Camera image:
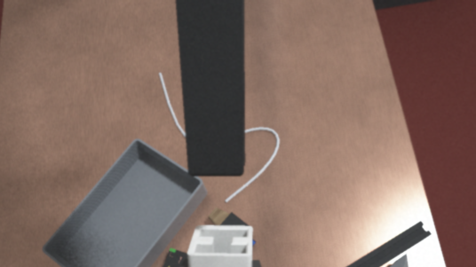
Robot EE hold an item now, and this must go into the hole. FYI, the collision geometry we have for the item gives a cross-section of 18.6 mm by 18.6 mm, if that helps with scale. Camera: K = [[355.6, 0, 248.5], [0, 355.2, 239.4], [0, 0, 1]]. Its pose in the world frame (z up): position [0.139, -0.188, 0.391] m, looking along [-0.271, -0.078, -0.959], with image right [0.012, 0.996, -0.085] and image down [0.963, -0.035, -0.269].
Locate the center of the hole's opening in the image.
(222, 239)

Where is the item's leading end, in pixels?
(218, 170)

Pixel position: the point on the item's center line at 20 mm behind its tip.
(216, 111)

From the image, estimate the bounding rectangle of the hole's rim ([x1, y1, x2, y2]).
[194, 227, 246, 252]

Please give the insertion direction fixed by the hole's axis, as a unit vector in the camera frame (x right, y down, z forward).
[-0.01, 0.87, 0.49]

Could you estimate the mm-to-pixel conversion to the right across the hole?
2.5

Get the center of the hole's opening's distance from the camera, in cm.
14.3 cm

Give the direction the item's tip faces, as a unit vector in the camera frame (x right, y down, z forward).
[0.00, 0.91, 0.41]

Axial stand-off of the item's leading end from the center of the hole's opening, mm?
29 mm

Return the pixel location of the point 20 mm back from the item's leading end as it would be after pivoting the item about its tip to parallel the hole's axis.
(216, 112)

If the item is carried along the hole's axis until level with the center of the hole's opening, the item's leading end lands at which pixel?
(221, 239)

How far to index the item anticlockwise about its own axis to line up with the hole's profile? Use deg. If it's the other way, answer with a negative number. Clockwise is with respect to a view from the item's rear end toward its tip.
0

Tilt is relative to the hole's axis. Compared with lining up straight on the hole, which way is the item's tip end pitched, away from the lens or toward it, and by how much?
Toward the lens, 5°

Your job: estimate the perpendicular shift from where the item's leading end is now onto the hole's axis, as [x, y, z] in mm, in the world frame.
[-0.2, 0.3, -0.2]

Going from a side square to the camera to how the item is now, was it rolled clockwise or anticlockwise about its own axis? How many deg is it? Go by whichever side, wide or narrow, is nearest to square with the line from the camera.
6° clockwise

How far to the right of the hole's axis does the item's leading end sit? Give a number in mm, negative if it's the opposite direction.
0

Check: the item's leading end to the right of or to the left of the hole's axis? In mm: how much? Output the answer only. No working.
0 mm

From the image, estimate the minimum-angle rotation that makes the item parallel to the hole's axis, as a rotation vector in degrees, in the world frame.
[0, 5, -1]

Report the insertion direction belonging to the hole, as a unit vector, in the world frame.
[0.70, -0.07, -0.71]
